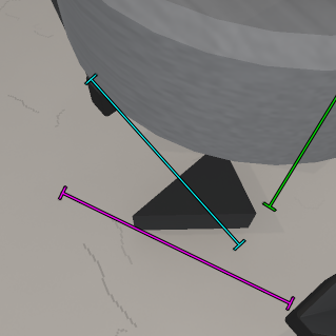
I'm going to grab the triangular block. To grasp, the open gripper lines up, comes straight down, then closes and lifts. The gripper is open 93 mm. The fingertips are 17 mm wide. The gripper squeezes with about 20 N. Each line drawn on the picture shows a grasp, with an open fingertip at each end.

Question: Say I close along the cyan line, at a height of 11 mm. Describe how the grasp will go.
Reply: It's held firmly, and lifts cleanly.
